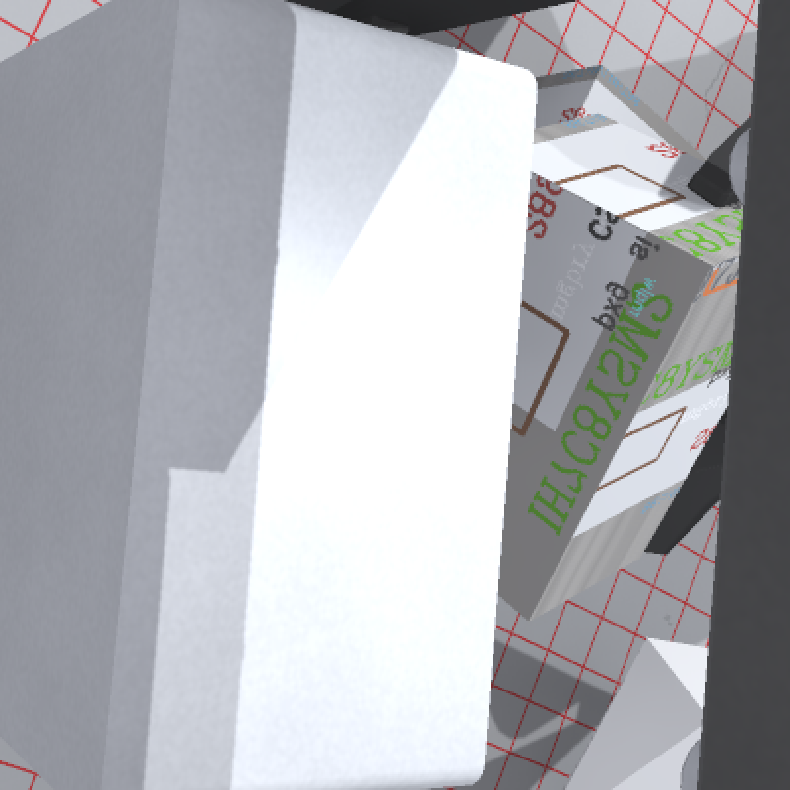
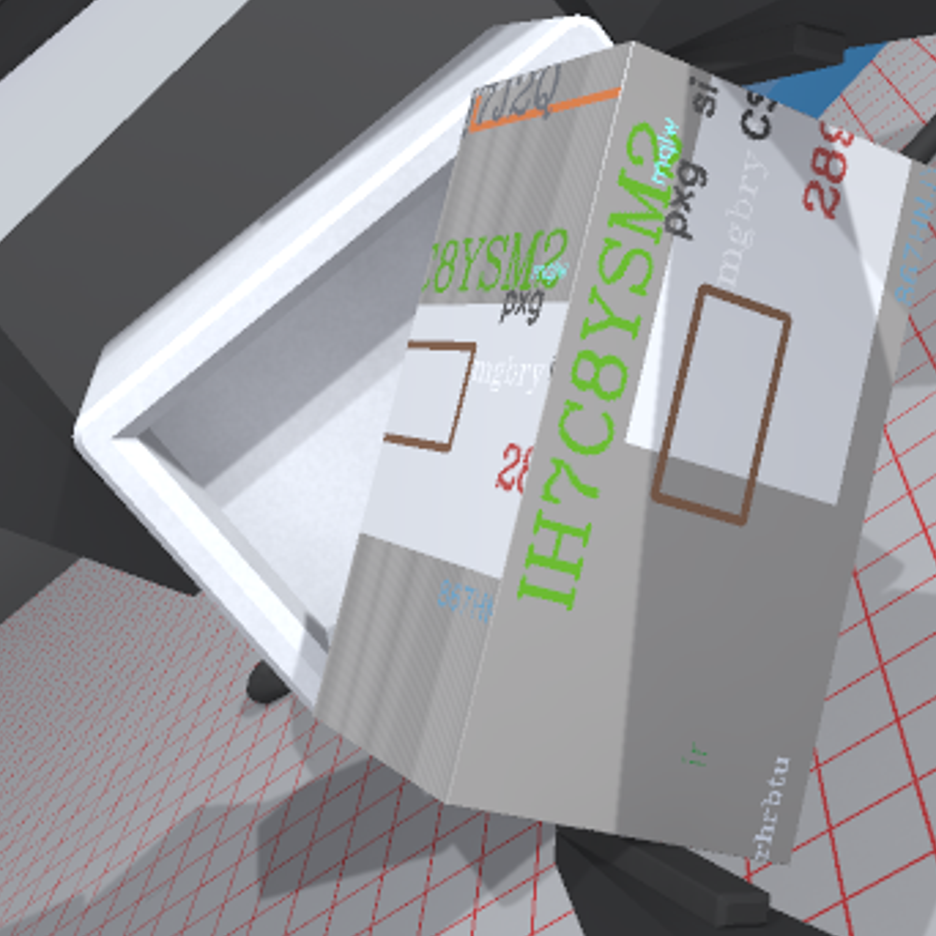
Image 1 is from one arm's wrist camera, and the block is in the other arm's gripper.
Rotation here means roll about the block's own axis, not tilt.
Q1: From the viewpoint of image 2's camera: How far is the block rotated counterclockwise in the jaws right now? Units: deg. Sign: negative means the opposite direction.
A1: -9
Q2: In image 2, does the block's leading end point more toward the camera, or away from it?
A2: away
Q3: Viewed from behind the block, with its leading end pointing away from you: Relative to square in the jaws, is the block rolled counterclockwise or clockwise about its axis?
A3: clockwise
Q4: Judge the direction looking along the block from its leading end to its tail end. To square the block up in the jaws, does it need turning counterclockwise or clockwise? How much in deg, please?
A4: 9 degrees clockwise
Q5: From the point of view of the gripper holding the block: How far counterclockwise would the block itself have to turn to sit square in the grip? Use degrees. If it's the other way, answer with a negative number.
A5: 9
